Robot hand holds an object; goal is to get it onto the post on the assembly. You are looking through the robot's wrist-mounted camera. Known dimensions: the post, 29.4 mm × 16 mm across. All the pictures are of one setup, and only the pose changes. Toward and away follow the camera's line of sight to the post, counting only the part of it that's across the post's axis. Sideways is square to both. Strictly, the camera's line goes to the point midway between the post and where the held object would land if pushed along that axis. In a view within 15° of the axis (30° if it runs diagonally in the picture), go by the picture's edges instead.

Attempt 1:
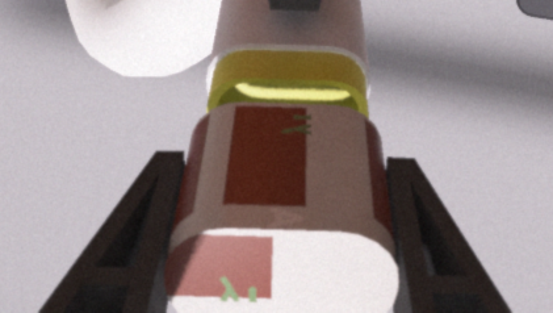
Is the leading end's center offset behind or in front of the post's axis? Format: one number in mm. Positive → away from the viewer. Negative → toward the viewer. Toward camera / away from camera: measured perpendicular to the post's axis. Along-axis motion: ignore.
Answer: +0.4
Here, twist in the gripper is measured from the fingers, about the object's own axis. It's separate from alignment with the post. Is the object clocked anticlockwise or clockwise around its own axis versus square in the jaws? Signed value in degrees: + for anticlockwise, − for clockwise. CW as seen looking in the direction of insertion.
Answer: 0

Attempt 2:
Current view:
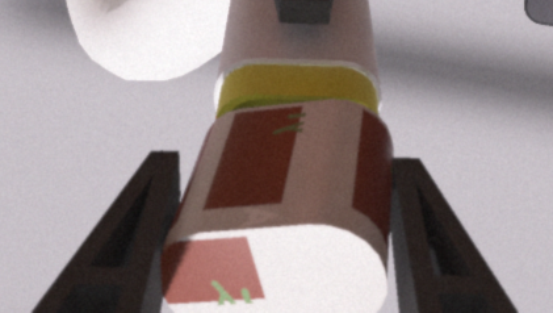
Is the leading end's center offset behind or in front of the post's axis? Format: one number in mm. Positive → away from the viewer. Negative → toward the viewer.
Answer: 0.0
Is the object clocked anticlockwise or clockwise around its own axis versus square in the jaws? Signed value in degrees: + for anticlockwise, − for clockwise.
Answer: +14

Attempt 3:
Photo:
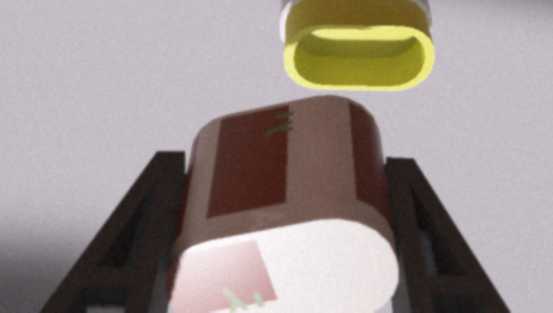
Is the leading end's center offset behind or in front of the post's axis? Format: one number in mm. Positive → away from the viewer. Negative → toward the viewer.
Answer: -1.0
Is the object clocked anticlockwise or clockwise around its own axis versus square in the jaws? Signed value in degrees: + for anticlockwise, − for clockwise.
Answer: +16

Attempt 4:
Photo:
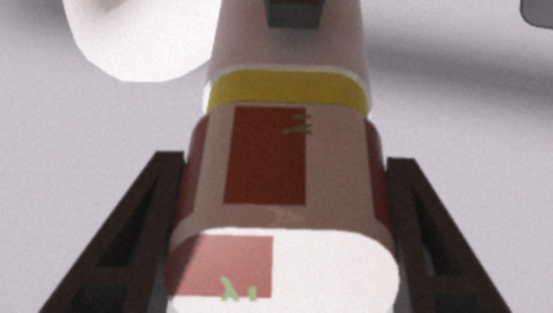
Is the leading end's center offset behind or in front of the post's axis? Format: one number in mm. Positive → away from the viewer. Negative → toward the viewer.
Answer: 0.0
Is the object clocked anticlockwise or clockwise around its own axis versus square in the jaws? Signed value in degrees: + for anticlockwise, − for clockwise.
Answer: 0

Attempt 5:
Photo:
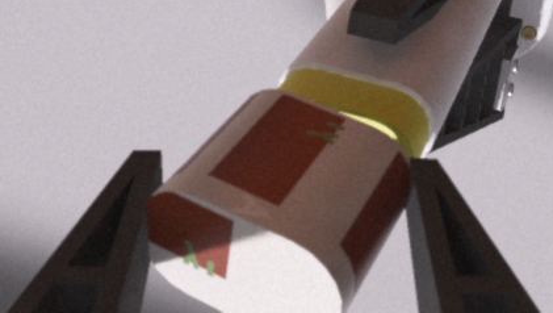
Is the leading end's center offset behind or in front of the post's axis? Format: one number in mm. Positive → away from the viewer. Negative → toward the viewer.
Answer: -1.9
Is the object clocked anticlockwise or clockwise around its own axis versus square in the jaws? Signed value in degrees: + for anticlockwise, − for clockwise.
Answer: -7

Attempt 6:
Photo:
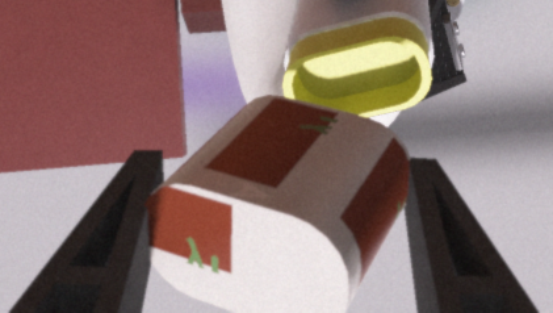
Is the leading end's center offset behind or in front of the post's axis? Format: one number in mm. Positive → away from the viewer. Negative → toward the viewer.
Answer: +1.9
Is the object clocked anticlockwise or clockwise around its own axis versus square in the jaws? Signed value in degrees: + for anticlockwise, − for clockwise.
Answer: 0

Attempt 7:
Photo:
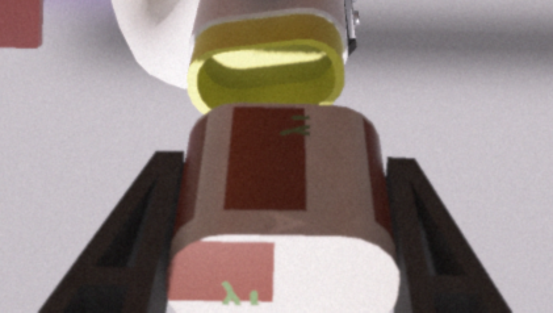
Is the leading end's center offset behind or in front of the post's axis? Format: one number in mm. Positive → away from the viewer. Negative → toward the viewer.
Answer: +3.3
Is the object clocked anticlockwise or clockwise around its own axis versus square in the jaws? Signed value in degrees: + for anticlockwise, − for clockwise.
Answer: 0

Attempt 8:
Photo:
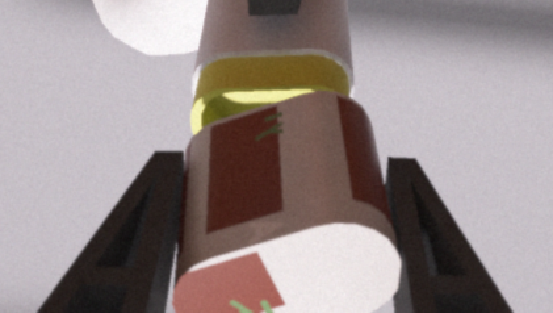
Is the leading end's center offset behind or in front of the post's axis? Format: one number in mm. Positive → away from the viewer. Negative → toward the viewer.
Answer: -2.7
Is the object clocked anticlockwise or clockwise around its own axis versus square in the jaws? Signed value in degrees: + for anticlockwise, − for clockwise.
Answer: +21
